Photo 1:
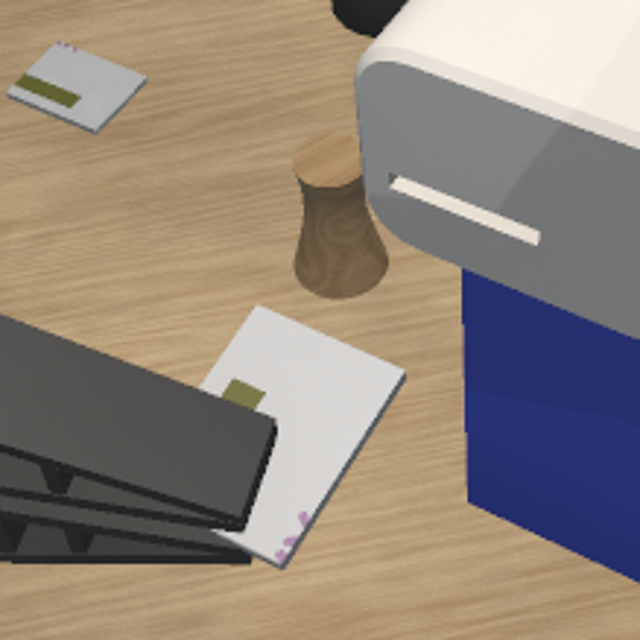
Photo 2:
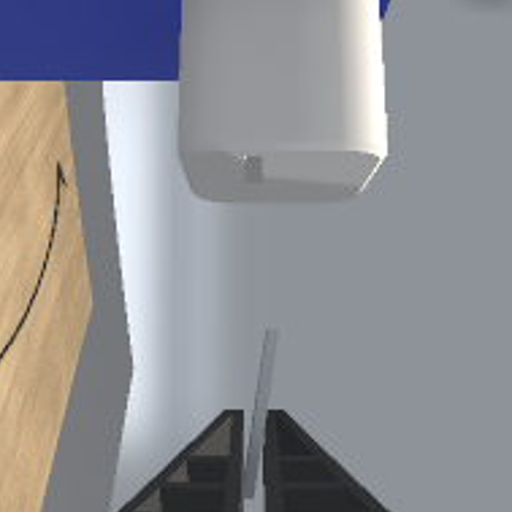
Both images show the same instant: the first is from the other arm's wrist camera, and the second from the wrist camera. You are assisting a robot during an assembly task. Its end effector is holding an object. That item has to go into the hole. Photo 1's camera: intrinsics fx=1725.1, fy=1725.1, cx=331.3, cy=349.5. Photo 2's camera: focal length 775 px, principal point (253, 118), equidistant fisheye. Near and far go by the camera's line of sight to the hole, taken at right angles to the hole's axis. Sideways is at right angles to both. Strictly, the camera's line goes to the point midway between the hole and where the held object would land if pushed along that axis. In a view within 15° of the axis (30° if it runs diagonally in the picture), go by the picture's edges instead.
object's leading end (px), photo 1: (331, 339)
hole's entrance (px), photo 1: (462, 208)
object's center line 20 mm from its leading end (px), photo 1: (253, 455)
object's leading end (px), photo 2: (272, 329)
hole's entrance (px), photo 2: (253, 170)
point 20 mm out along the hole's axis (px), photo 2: (253, 267)
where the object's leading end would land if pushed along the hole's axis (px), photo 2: (271, 168)
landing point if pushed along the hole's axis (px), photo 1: (449, 186)
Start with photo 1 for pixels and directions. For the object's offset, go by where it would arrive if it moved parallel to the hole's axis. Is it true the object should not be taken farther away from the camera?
No
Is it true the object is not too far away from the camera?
Yes
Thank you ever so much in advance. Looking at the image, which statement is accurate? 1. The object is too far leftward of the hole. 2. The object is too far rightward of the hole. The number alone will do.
1
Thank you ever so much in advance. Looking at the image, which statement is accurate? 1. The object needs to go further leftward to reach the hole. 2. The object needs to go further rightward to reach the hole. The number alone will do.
2
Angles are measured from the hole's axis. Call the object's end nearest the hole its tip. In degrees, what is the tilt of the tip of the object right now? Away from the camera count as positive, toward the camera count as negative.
-8°
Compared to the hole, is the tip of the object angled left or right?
Left.
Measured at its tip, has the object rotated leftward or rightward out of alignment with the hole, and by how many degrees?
Leftward, 3°
